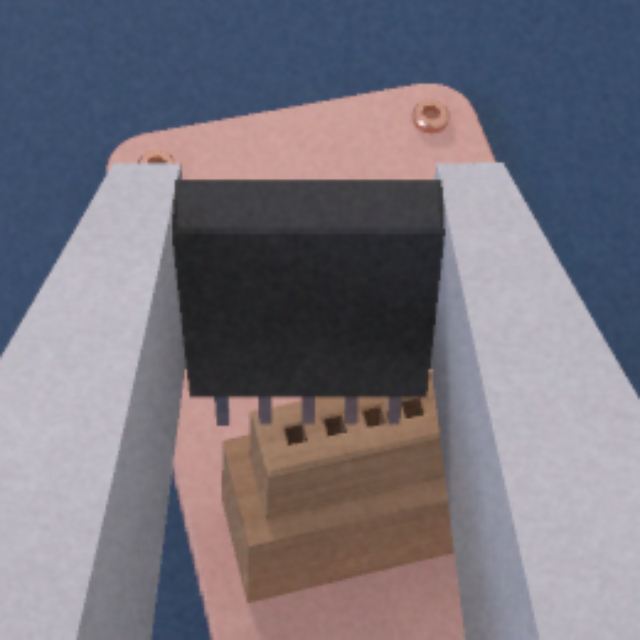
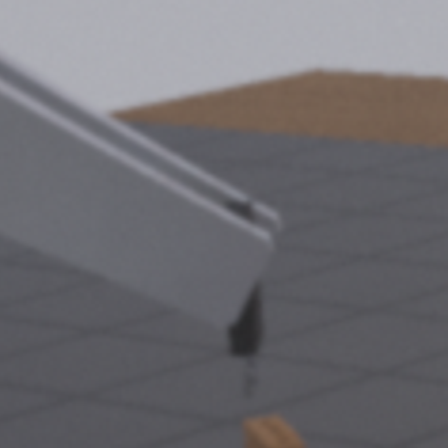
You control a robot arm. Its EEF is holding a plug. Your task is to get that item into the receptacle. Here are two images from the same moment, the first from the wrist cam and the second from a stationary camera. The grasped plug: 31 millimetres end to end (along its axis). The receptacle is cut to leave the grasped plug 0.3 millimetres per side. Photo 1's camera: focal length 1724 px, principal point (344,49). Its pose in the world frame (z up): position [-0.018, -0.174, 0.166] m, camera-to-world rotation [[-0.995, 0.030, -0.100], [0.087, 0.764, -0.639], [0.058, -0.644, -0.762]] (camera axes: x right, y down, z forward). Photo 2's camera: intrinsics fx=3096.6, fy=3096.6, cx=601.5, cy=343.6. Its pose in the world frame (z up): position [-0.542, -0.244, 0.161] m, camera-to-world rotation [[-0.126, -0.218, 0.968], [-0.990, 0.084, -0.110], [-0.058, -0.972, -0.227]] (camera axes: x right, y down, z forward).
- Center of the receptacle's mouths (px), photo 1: (374,416)
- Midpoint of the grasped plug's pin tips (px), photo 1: (308,419)
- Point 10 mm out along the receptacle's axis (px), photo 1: (382,357)
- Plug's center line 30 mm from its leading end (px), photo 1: (308,214)
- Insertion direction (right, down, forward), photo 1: [-0.06, 0.64, 0.76]
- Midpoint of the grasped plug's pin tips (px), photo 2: (251,390)
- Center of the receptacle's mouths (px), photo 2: (273,430)
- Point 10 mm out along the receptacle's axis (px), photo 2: (268,373)
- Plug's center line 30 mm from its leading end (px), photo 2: (235,215)
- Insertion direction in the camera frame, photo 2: [0.06, 0.97, 0.23]
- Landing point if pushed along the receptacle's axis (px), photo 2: (254,423)
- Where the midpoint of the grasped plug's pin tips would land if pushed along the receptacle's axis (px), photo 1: (305,452)

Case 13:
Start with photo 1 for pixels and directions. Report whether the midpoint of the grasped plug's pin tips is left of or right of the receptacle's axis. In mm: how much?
Left, 5 mm

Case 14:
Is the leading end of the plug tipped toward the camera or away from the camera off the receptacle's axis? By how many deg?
Away, 1°

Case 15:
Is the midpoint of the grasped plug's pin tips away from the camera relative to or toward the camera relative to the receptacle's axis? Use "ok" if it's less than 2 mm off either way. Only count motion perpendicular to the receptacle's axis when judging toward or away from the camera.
Toward

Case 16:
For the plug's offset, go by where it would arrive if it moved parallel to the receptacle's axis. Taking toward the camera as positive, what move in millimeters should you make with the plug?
-4 mm

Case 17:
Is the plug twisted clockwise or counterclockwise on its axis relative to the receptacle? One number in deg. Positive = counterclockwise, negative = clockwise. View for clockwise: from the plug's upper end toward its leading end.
-15

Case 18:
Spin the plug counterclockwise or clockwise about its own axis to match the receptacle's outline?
Counterclockwise

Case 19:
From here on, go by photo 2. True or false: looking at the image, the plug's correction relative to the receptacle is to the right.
True
